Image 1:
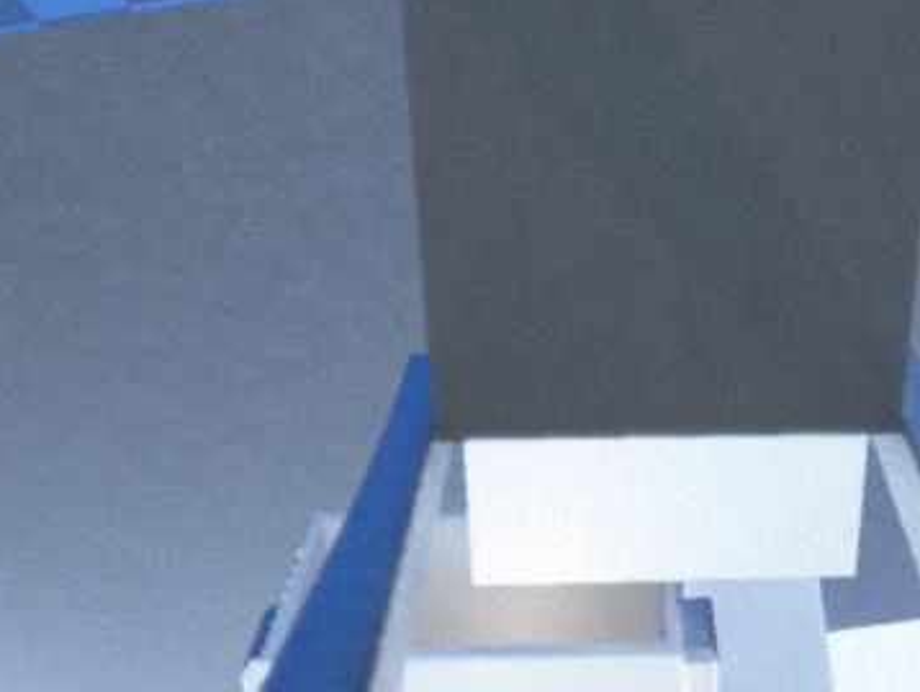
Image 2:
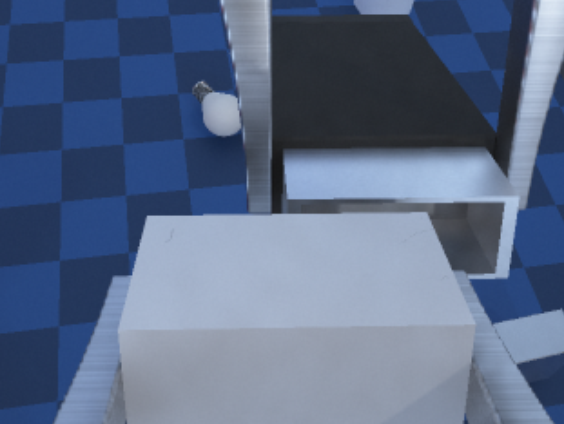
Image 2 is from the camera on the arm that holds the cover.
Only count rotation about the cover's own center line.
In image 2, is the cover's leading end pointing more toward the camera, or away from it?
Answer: Away
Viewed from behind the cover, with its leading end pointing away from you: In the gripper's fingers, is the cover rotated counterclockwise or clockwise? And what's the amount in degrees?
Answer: 0°
